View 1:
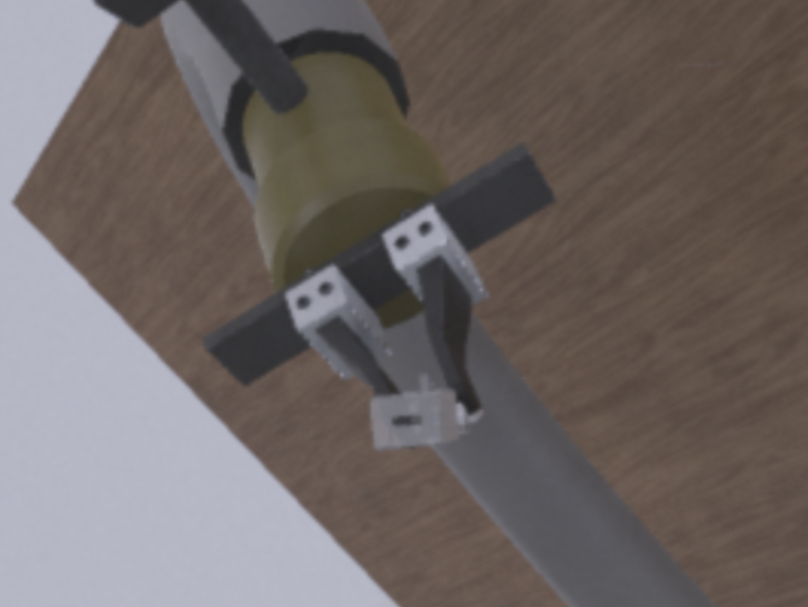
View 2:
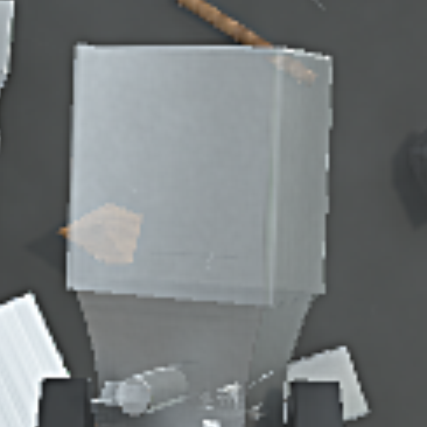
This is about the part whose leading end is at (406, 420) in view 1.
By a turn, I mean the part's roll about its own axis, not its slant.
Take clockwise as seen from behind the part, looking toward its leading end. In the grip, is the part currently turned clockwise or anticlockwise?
Anticlockwise
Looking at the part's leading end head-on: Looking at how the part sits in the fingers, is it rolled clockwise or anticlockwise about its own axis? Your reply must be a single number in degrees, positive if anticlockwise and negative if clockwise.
-24
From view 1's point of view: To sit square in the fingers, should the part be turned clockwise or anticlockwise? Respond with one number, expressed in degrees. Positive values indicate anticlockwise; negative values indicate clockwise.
24
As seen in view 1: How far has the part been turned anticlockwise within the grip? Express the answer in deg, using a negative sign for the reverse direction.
-24
